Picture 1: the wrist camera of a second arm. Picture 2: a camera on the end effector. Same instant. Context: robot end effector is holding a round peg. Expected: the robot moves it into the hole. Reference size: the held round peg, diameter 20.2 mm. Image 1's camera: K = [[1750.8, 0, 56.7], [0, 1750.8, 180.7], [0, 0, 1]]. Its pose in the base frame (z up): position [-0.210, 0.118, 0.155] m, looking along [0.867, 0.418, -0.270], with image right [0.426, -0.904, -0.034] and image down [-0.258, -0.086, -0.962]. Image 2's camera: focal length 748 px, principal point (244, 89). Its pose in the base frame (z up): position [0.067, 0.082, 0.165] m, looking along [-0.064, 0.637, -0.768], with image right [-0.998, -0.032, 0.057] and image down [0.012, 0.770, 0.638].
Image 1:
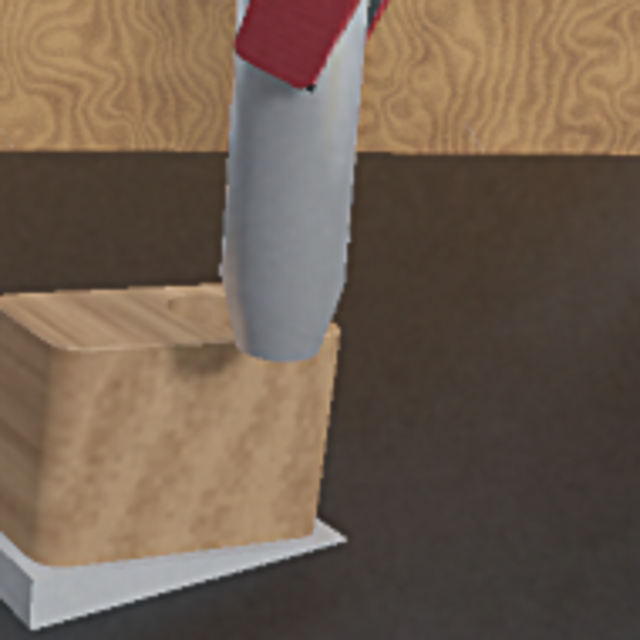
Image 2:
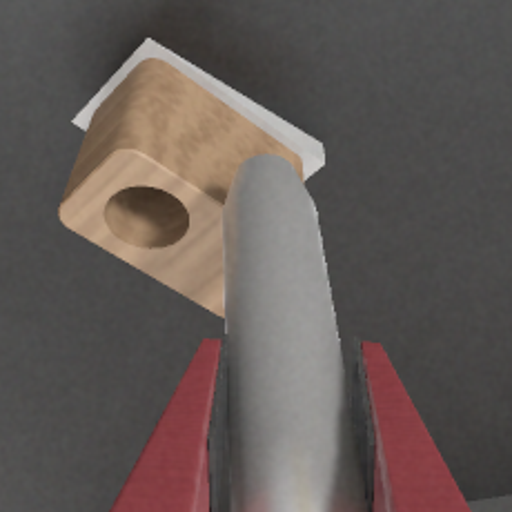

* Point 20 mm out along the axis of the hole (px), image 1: (235, 206)
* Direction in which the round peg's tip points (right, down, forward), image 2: [-0.05, -0.58, 0.81]
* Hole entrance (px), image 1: (223, 310)
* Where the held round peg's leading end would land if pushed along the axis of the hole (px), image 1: (274, 370)
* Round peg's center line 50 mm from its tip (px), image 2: (285, 376)
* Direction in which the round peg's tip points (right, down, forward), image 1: [-0.03, 0.96, 0.29]

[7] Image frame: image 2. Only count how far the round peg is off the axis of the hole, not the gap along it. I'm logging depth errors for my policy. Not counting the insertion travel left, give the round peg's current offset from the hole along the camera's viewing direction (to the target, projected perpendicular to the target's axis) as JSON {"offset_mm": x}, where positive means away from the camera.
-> {"offset_mm": -22.0}

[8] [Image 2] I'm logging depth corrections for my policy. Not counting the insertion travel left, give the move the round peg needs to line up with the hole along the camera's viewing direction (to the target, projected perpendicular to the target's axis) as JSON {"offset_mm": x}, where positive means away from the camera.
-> {"offset_mm": 22.0}
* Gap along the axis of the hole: 4.4 mm

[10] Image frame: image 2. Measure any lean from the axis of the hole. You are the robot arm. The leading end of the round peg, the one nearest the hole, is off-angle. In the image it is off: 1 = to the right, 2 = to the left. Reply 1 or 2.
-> 2

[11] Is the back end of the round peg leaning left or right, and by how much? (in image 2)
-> Right, 5.8°
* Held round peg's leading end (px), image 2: (265, 177)
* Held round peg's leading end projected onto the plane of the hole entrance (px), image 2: (265, 165)
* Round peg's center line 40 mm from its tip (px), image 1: (294, 113)
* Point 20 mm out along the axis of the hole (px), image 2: (132, 281)
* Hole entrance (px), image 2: (146, 218)
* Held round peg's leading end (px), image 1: (277, 345)

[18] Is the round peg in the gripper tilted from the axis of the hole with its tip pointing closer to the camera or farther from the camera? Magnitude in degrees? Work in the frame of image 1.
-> Farther, 5.2°

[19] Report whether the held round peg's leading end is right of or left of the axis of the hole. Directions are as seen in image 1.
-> Right
